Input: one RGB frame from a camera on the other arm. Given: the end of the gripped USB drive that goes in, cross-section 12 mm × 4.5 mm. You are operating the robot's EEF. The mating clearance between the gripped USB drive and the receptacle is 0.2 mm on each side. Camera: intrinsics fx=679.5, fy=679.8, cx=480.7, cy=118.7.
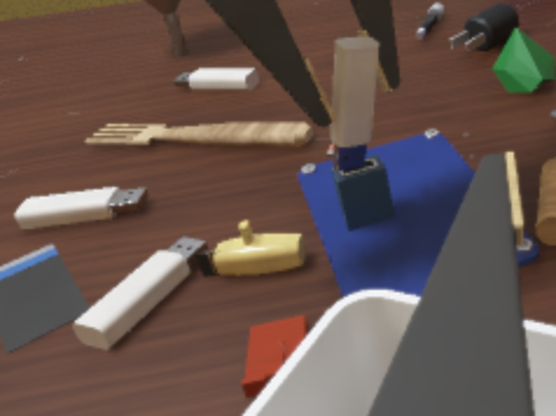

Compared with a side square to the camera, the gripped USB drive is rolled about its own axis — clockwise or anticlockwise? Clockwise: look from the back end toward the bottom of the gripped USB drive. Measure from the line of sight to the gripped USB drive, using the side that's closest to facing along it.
Anticlockwise
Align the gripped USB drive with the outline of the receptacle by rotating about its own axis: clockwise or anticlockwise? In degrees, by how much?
Hard to tell from this view: somewhere between 15° clockwise and 20° anticlockwise. A closer look or another angle would help.
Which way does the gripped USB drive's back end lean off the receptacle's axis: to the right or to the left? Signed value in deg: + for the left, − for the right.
-13
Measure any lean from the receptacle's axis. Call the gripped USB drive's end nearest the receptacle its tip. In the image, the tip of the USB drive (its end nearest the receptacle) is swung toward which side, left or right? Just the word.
left
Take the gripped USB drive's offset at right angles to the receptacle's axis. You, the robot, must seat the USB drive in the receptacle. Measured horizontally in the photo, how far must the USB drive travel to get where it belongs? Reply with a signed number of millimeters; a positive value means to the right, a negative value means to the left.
+3.4 mm
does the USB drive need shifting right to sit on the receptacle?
yes
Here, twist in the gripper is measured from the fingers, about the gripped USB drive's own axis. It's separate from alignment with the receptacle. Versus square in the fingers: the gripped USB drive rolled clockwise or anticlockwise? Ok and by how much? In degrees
Can't tell exactly from this view: somewhere between 17° clockwise and 18° anticlockwise. A closer look or another angle would help.
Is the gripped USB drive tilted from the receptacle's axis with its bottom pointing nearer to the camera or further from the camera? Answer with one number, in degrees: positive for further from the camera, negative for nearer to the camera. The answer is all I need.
4
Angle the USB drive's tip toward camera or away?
toward
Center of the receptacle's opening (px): x=358, y=166
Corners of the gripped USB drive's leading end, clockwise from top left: x=332, y=166, x=360, y=160, x=365, y=166, x=336, y=172
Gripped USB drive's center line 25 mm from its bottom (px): x=352, y=109
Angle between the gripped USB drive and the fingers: 26°
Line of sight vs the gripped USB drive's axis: 57°
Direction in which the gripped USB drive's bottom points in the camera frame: [-0.15, 0.87, 0.46]
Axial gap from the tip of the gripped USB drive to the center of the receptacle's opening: 2.7 mm
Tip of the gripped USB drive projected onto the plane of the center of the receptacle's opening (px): x=350, y=172
